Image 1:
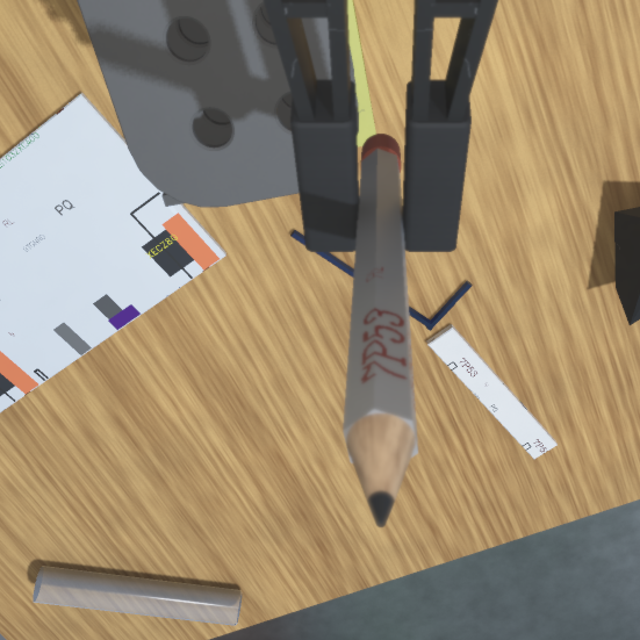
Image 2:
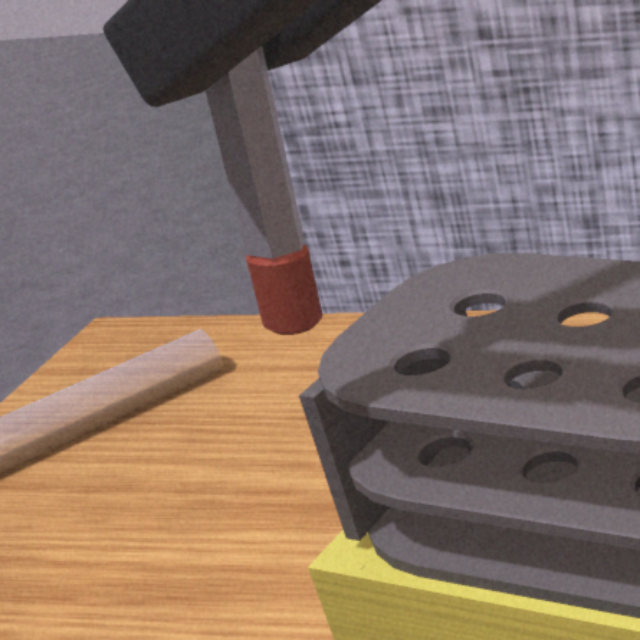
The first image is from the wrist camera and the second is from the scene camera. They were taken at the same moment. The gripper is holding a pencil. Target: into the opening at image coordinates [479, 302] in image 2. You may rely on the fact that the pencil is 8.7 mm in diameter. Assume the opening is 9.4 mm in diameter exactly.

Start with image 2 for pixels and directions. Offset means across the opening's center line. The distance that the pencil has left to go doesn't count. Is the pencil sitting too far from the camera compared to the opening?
No
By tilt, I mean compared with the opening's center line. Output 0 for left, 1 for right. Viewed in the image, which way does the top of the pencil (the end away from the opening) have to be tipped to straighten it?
0
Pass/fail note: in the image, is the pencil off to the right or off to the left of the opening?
Off to the left
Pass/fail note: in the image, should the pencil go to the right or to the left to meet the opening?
To the right
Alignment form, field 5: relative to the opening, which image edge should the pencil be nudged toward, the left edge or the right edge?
Right edge
